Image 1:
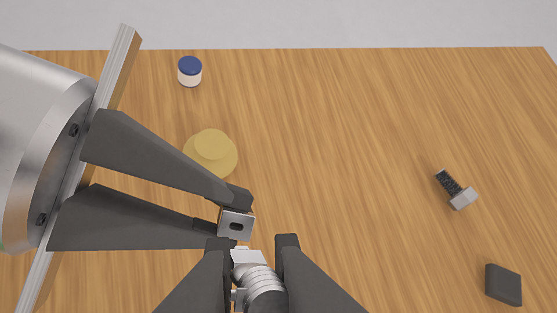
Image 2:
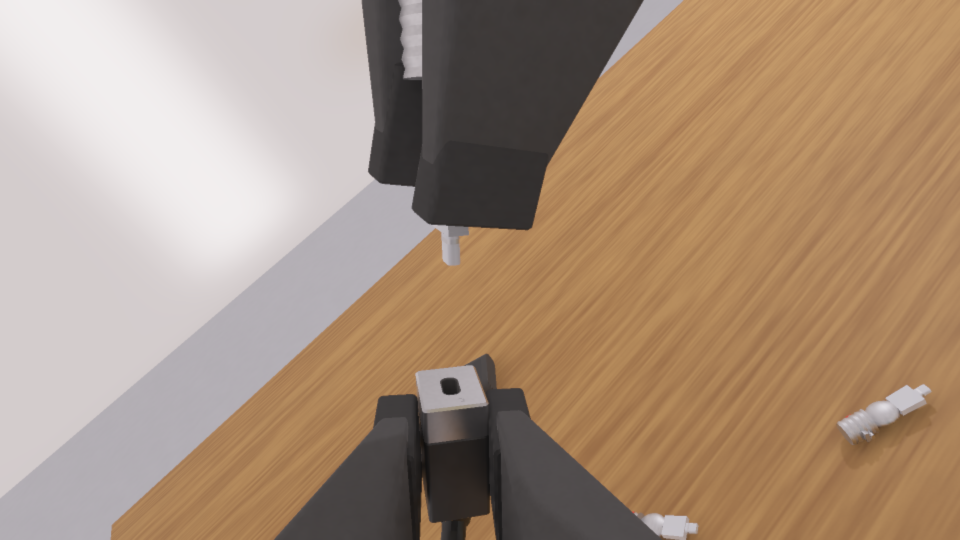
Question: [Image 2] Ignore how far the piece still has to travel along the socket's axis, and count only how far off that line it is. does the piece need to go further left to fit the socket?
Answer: yes

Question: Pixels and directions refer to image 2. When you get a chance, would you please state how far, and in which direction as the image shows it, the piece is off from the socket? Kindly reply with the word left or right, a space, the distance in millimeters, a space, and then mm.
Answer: right 1 mm

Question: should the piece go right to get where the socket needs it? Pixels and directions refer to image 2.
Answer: no

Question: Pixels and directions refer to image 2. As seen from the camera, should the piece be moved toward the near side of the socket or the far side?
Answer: near

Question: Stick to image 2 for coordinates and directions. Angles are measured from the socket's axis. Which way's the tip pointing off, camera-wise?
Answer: Toward the camera.

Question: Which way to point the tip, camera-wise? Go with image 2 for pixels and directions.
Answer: Away from the camera.

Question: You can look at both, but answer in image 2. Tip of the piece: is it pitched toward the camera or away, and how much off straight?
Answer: Toward, 6°
